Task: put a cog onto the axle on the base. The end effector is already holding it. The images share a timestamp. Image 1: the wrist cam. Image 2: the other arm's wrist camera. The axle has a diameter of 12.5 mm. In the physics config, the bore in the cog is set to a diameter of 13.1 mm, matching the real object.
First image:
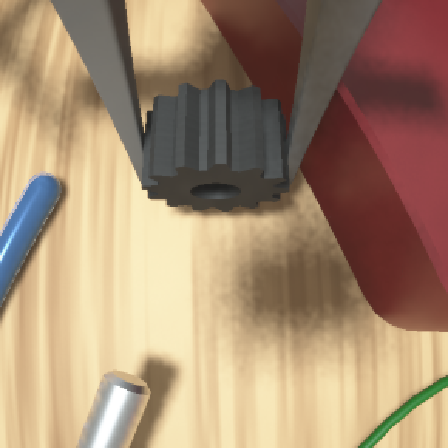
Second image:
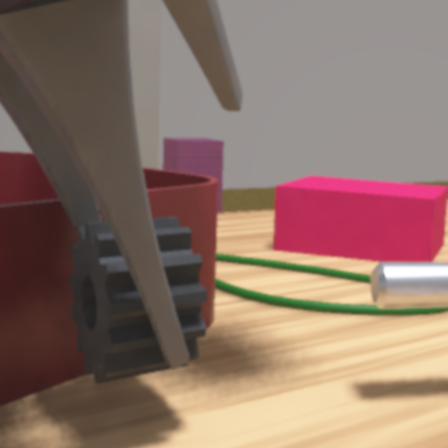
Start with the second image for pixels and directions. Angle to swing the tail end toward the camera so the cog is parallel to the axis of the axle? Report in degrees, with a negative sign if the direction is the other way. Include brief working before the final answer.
If it were straight, the cog would be seen about 91° from end-on
It's seen about 70° from end-on
Its tail end leans 91 - 70 = 21° toward the camera, so its leading end points away from the camera
So: -21
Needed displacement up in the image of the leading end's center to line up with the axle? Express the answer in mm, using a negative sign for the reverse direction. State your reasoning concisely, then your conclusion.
Leading end at [177, 290], axle at [374, 285]
Gap along the axis ≈ 51.3 mm
Pushed straight on, it lands at [372, 287]
Its miss has a component of 1.7 px down in the image
Scale that way ≈ 3.68 px/mm
Offset = 1.7 / 3.68 = 0.5 mm
So: 0.5
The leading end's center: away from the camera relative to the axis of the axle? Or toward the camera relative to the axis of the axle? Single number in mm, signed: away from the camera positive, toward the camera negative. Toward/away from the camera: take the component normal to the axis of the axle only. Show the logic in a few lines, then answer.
The second image: leading end at [177, 290], axle at [374, 285]
The first image: leading end at [215, 191], axle at [129, 378]
Let g be the gap along the axis, d the offset away from the second image's camera, and s the offset downward in the second image
s ≈ 0.5 mm
In the second image it looks 50.2 mm out along the axis: 0.97 g + 0.26 d = 50.2
In the first image it looks 2.3 mm across the axis (right is positive): 0.99 d - 0.13 s = 2.3
Solving: g = 51.1 mm, d = 2.4 mm
So: 2.4
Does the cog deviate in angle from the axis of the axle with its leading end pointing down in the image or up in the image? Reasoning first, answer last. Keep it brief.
Leading end at [177, 290]
20 mm back along its center line: [95, 301]
If it were straight, that would be at [93, 292]
The difference has a component of 9.5 px down in the image
At about 4.18 px/mm, that's 9.5 / 4.18 = 2.3 mm
Its tail end leans asin(2.3 / 20) = 7° that way, so its leading end points up in the image
So: up
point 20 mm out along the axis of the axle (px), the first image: [159, 303]
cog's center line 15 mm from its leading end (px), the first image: [215, 138]
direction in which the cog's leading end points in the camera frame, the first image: [0.00, 0.98, -0.22]
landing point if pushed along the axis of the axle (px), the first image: [138, 380]
